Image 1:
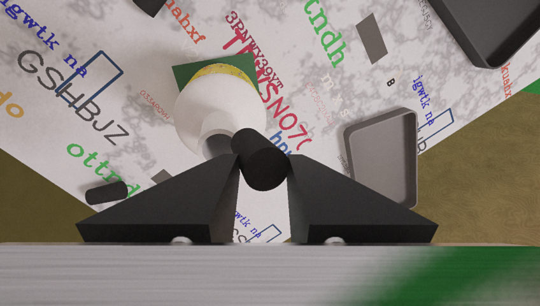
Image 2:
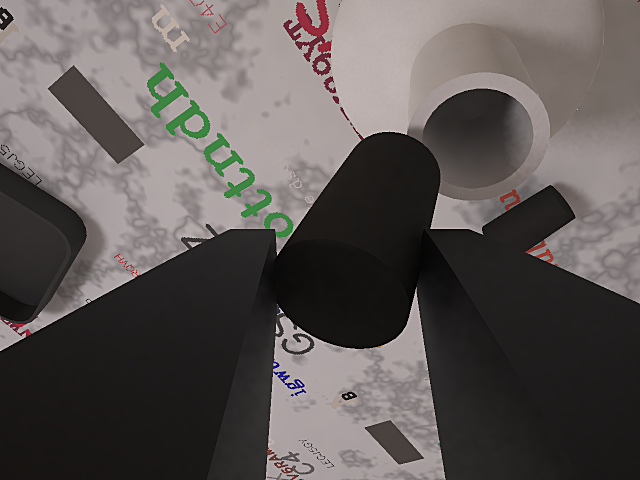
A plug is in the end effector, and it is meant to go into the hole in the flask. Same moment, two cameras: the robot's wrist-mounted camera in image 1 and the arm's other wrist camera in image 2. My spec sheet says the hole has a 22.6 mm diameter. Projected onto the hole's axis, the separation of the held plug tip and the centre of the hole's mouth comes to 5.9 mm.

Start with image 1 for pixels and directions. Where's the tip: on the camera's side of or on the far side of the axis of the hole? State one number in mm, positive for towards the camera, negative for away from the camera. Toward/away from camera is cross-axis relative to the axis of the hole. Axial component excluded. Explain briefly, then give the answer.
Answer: Image 1: tip at [246, 143], hole at [220, 150]
Image 2: tip at [392, 175], hole at [476, 141]
Let g be the gap along the axis, d the offset away from image 1's camera, and s the offset to the right in image 1
s ≈ 16.7 mm
In image 1 it looks -4.8 mm out along the axis: 0.43 g + 0.9 d - 0.11 s = -4.8
In image 2 it looks 3.0 mm out along the axis: 0.43 g - 0.86 d - 0.28 s = 3.0
Solving: g = 5.8 mm, d = -6.0 mm
So: 6.0
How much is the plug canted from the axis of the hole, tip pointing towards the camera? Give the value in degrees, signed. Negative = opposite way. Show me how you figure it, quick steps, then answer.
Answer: Tip at [246, 143]
30 mm back along its center line: [261, 162]
If it were straight, that would be at [251, 167]
The difference has a component of 3.0 px towards the camera
At about 1.73 px/mm, that's 3.0 / 1.73 = 1.7 mm
Its back end leans asin(1.7 / 30) = 3° that way, so its tip points away from the camera
So: -3
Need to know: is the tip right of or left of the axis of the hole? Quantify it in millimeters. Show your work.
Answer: Tip at [246, 143], hole at [220, 150]
Gap along the axis ≈ 5.9 mm
Pushed straight in, it lands at [245, 139]
Its miss has a component of 26.4 px right
Scale that way ≈ 1.58 px/mm
Offset = 26.4 / 1.58 = 16.7 mm
So: Right, 16.7 mm
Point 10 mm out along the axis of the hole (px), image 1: [219, 157]
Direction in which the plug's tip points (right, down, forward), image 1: [-0.34, -0.36, 0.87]
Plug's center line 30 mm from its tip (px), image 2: [352, 264]
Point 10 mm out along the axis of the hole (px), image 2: [480, 162]
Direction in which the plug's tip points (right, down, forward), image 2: [0.33, -0.59, 0.73]
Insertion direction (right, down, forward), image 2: [0.16, -0.57, 0.81]
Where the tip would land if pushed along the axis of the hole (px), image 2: [394, 162]
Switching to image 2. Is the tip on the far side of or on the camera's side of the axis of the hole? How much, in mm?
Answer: Far side, 3.6 mm
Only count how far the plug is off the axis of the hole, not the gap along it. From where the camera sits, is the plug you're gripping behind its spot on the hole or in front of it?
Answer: Behind
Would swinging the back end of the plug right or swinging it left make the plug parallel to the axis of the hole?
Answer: Right
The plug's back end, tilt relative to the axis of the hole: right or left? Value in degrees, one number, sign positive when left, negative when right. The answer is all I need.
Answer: 11
